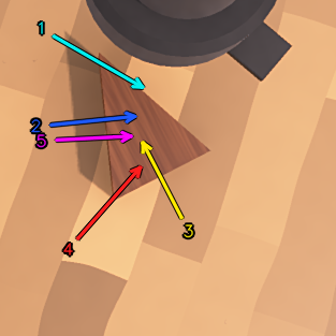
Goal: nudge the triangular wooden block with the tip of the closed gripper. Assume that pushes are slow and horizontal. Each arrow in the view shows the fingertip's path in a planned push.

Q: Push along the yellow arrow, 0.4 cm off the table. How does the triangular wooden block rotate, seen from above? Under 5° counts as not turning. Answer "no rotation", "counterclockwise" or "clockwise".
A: no rotation

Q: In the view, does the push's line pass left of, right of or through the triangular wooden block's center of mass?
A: Through it

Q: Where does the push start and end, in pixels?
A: From (181, 217) to (142, 142)
